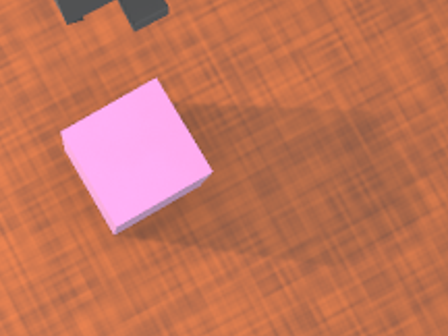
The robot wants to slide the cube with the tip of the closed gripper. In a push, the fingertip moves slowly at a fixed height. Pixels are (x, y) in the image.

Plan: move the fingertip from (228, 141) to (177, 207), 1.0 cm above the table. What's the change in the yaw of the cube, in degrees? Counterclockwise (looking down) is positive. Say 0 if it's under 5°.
-23
